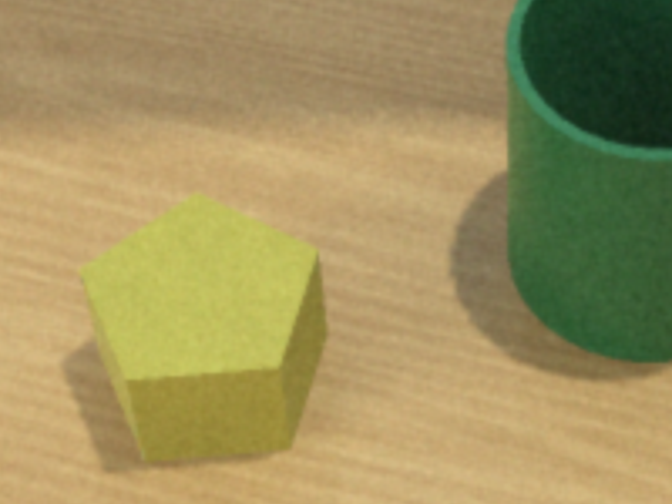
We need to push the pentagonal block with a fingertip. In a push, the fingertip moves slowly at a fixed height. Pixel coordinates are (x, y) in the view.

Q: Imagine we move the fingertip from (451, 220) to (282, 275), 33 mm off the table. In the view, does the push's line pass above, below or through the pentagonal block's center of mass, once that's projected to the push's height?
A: Through it

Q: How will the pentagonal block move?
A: It slides along with almost no turn.
